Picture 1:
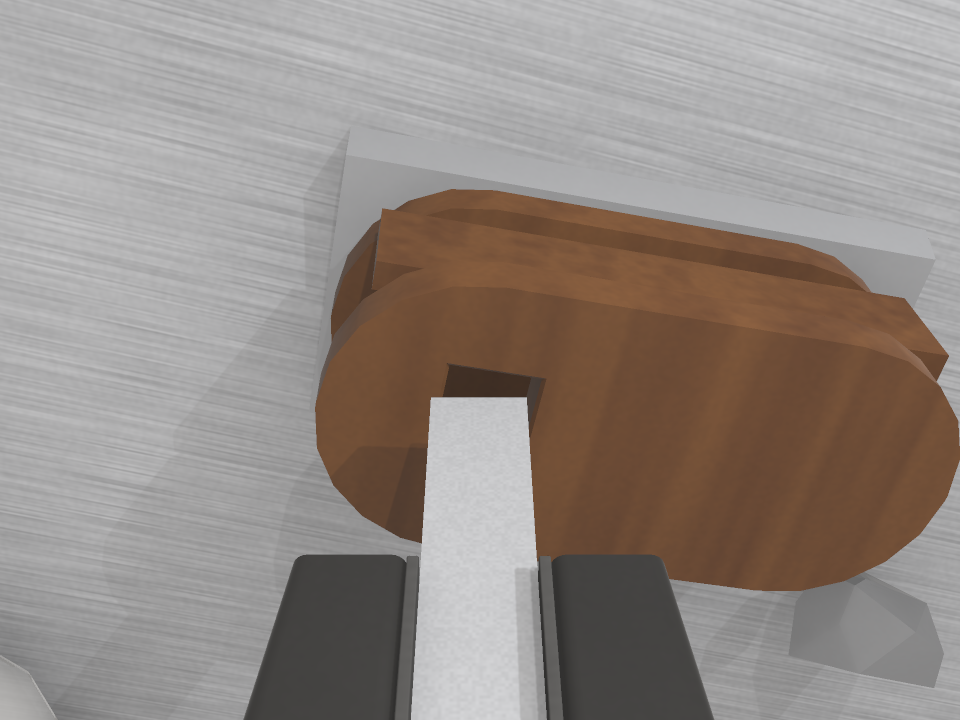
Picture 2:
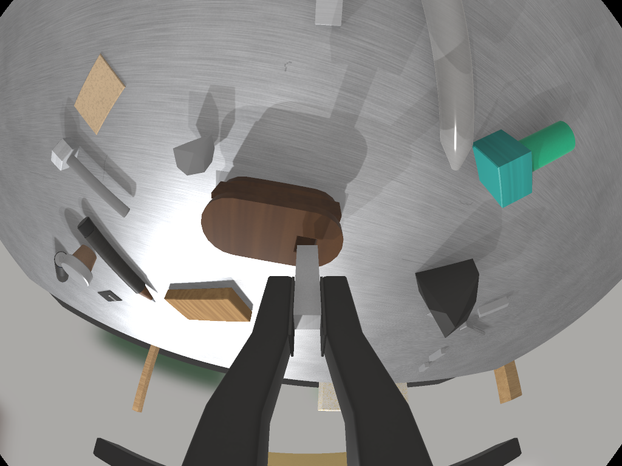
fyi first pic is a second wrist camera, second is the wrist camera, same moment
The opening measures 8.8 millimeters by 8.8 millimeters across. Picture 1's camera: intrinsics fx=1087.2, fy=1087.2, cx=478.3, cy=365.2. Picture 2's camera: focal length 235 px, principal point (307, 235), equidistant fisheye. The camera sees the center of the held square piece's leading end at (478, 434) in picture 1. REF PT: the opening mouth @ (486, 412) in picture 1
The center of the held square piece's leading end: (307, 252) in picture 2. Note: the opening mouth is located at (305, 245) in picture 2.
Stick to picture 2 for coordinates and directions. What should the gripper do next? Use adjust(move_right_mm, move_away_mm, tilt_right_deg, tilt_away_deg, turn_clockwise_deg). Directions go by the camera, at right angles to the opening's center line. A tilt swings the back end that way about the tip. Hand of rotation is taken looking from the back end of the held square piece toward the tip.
adjust(-0.9, -0.4, -2, 3, 11)
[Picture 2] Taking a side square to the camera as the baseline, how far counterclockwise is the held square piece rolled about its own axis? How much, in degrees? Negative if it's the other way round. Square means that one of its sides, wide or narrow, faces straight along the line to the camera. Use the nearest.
0
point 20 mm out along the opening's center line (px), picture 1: (495, 554)
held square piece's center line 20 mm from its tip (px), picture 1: (478, 595)
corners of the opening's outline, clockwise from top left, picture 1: (449, 366), (542, 381), (521, 456), (432, 443)
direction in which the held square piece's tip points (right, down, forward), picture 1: [0.00, -0.56, 0.83]
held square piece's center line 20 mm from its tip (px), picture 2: (307, 287)
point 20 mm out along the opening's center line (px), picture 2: (303, 279)
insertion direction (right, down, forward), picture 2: [0.03, -0.60, 0.80]
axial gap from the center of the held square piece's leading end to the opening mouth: 4.2 mm
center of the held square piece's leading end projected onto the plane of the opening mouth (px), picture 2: (307, 246)
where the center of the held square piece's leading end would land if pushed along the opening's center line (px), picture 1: (477, 408)
